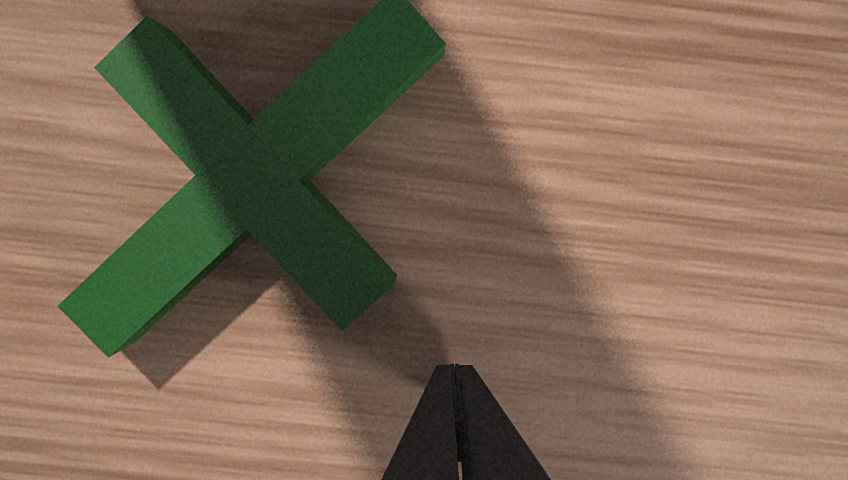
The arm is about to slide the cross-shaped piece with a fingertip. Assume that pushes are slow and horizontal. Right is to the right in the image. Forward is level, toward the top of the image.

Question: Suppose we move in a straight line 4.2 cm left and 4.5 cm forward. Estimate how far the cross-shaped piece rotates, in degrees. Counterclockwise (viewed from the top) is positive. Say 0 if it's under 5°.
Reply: 0
